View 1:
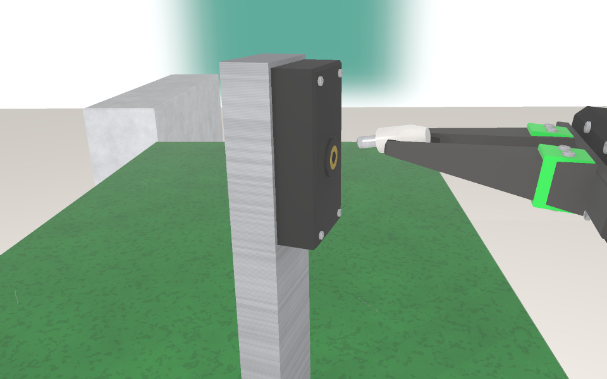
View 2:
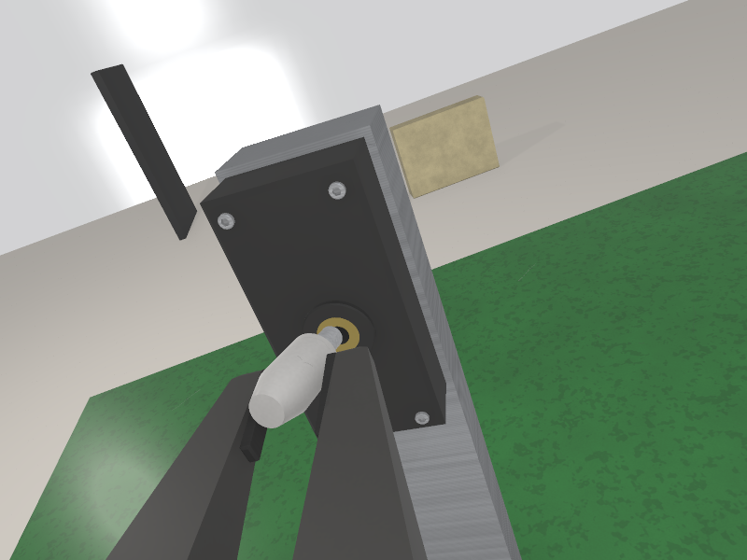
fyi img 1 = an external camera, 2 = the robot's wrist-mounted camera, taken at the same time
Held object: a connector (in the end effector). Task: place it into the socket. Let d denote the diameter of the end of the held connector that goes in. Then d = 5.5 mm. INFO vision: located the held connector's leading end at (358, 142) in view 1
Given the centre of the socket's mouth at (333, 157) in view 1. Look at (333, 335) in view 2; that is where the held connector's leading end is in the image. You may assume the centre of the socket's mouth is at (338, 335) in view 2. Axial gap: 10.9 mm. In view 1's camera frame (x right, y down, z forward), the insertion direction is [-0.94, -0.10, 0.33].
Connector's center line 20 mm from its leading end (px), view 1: (399, 138)
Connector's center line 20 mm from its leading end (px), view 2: (296, 376)
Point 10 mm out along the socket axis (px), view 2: (331, 358)
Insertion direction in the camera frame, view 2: [0.12, -0.50, 0.86]
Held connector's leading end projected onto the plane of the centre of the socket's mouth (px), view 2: (340, 310)
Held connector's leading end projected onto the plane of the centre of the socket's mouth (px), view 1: (335, 140)
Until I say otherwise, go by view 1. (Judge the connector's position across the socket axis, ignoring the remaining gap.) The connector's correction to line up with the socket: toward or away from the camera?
Toward
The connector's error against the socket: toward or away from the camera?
Away
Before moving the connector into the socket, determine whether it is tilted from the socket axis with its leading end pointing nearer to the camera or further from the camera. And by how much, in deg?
11° further
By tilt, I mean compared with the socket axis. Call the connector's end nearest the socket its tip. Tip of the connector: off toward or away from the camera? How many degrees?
Away, 11°
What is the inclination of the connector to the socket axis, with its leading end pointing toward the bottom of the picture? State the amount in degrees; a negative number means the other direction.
9
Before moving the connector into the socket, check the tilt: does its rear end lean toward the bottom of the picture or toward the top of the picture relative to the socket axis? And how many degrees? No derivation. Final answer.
9° up
